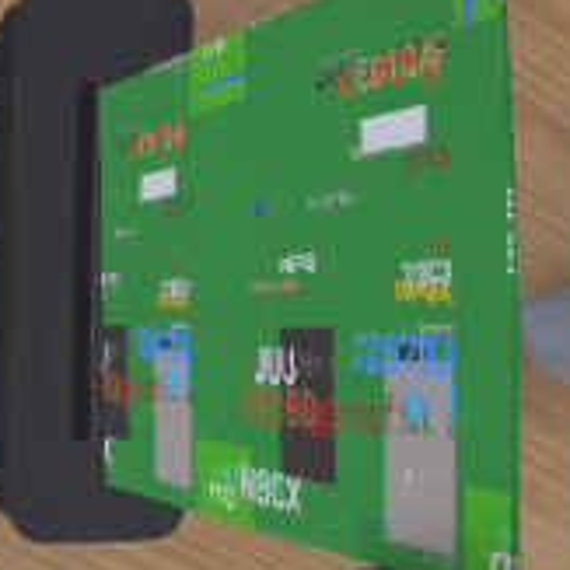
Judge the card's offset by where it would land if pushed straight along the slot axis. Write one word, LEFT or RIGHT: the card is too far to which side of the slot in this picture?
LEFT

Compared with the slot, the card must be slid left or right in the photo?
Right

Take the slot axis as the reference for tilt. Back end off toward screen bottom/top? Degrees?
Toward screen top, 2°

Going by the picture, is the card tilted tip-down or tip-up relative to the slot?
tip-down

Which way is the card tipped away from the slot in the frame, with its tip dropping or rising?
dropping

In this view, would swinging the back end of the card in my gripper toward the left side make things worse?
No

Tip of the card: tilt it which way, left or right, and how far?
8° to the right

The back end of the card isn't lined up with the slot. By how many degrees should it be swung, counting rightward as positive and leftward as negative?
-8°

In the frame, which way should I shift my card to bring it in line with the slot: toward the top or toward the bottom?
top

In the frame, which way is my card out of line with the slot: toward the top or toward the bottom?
bottom
